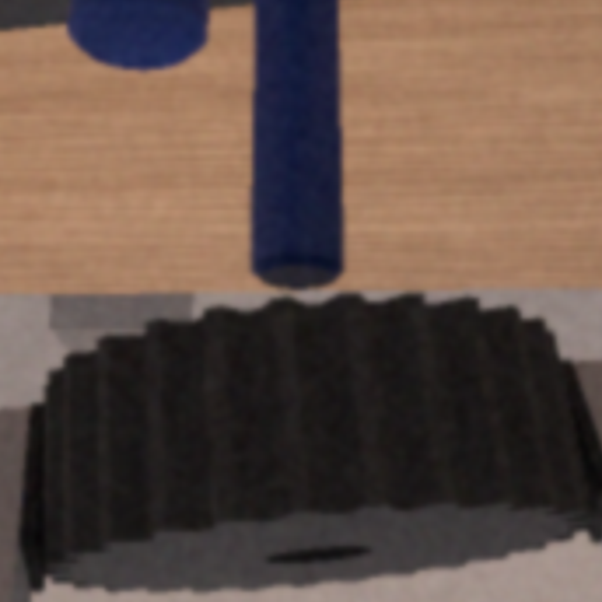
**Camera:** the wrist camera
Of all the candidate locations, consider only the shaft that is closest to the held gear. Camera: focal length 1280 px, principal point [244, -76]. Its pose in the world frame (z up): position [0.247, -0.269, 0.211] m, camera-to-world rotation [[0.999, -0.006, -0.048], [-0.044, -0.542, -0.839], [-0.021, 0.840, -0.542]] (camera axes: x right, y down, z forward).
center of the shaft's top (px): [297, 278]
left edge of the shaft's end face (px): [258, 278]
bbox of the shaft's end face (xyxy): [258, 266, 335, 290]
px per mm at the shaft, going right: 9.8
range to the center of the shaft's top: 13.6 cm
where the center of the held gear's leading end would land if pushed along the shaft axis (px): [300, 282]
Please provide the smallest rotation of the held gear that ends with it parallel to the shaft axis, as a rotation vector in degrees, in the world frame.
[0, -6, 0]
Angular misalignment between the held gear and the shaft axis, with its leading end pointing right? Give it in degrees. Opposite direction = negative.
-5.6
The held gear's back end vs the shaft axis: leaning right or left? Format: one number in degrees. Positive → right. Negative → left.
+5.6
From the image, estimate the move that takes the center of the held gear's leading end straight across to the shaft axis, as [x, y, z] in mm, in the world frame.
[-0.3, 1.5, 0.0]
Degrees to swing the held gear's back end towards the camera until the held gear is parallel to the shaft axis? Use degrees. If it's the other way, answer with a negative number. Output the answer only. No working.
-0.3
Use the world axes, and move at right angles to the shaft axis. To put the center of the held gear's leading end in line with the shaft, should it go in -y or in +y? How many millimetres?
1 mm +y
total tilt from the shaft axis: 5.6°
